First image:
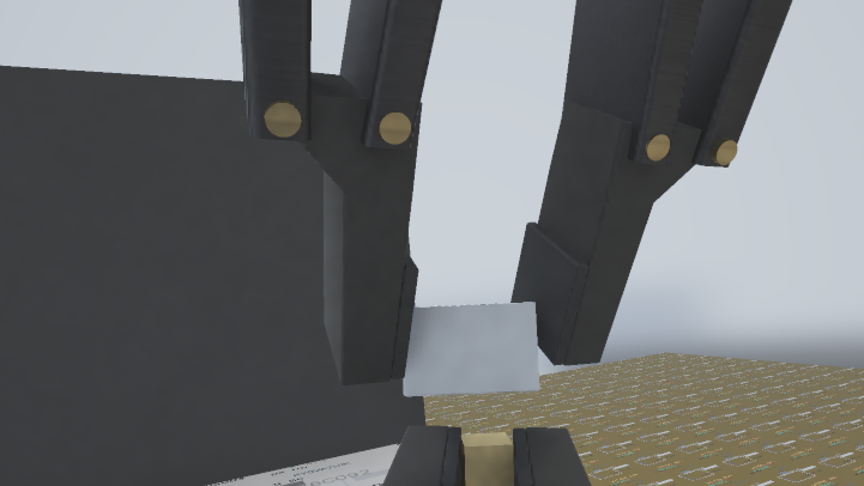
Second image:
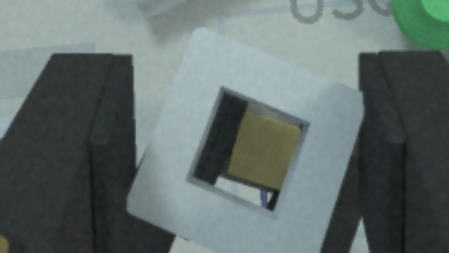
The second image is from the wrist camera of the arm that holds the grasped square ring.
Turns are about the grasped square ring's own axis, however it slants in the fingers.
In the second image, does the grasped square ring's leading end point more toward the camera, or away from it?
away
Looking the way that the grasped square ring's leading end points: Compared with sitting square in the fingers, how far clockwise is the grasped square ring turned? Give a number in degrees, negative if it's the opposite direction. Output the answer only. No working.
22.0
